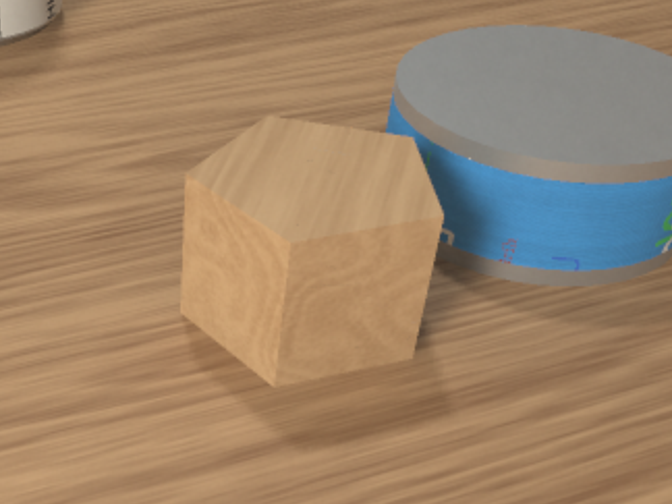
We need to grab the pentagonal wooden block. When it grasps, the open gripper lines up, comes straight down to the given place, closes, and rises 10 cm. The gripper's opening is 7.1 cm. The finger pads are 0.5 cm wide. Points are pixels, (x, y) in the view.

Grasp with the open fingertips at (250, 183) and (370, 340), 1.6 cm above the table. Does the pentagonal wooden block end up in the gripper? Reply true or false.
true
